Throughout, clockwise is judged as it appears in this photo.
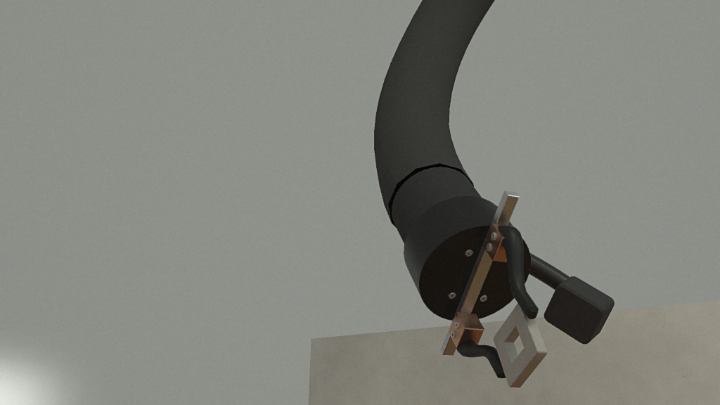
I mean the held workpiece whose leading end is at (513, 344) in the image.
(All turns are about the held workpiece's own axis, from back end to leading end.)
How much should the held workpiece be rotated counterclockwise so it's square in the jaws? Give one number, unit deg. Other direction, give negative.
13.2
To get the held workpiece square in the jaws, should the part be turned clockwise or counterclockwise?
Counterclockwise
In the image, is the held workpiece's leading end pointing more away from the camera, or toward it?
Toward
